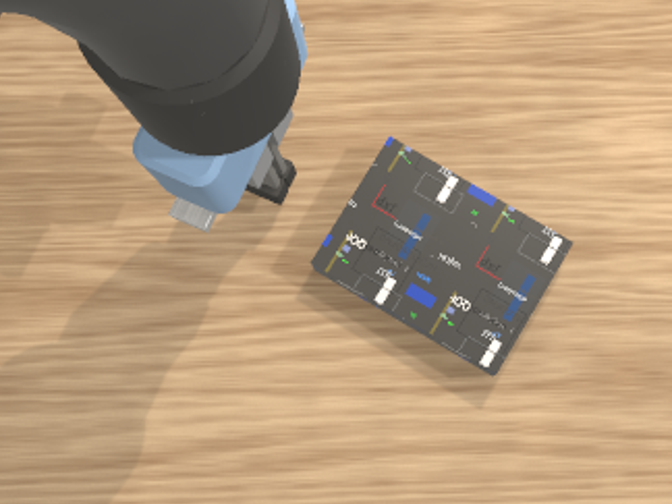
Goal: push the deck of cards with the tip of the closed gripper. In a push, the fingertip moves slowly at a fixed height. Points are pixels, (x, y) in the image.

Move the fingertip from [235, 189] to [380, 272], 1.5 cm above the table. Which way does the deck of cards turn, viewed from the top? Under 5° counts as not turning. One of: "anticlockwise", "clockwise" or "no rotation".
anticlockwise

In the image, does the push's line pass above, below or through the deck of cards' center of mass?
Below it

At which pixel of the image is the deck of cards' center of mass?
[441, 256]

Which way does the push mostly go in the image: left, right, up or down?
right
